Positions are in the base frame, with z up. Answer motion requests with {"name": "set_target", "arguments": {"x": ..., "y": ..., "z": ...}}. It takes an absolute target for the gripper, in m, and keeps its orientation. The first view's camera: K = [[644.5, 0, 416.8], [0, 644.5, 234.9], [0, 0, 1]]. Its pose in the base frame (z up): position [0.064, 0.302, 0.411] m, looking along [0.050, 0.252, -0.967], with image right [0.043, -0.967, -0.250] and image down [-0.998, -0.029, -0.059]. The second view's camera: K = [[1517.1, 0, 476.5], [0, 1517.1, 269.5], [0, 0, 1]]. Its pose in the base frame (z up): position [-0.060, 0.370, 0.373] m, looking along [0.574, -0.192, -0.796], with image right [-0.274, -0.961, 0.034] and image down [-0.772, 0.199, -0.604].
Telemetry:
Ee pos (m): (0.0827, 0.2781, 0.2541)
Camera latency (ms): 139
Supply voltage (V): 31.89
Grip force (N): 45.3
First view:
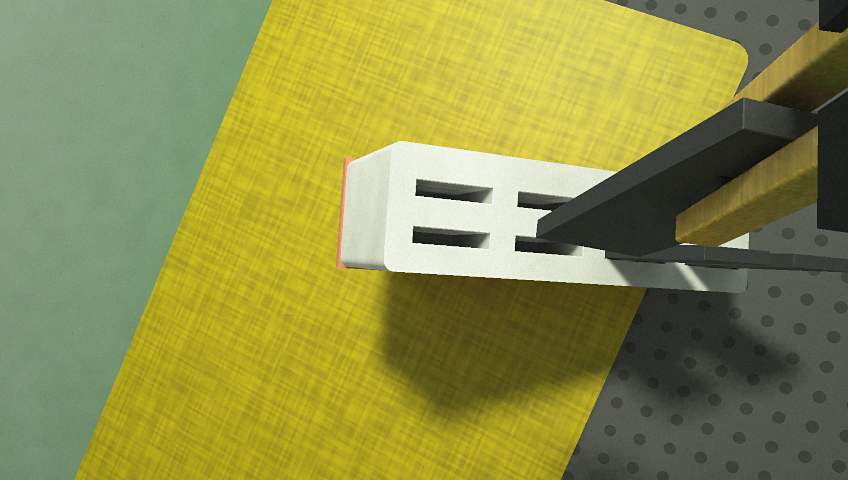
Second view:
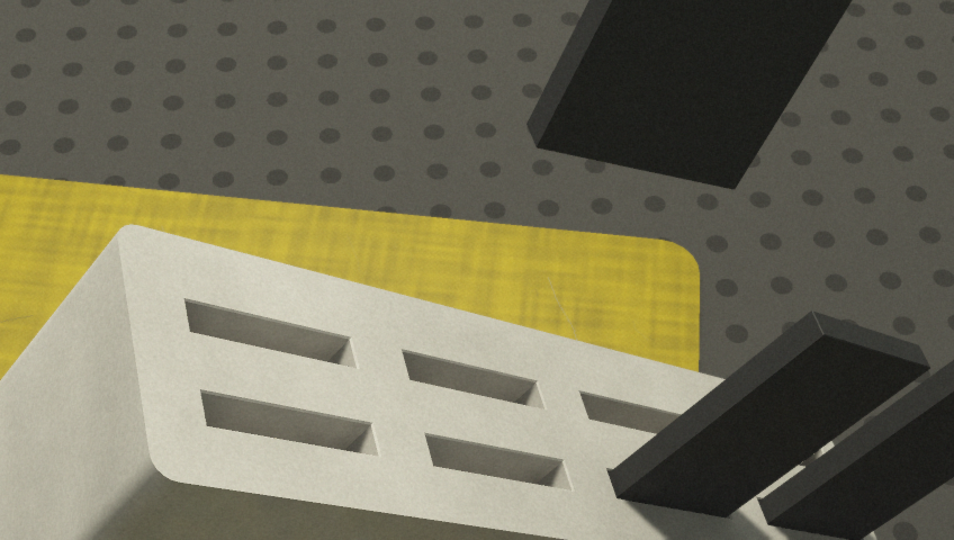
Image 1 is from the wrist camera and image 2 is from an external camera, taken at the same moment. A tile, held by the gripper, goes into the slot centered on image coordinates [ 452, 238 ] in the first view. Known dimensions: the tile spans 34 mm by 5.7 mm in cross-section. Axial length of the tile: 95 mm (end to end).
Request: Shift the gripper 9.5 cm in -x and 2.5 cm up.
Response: {"name": "set_target", "arguments": {"x": -0.0123, "y": 0.2781, "z": 0.2791}}
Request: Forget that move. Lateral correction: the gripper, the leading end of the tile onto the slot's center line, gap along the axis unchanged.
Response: {"name": "set_target", "arguments": {"x": 0.0832, "y": 0.2864, "z": 0.2603}}
